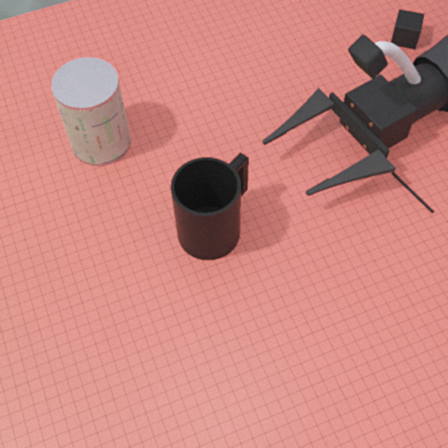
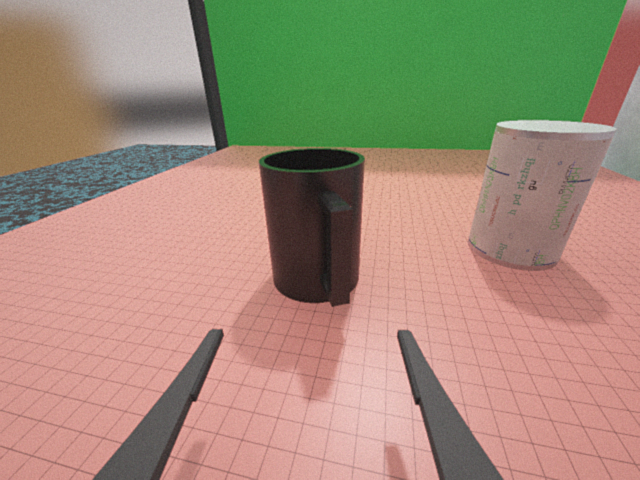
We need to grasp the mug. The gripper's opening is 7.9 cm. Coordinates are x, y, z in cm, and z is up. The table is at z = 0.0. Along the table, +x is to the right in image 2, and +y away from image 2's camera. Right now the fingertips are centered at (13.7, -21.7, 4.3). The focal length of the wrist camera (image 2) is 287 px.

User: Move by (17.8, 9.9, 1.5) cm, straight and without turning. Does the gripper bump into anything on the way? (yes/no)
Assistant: no
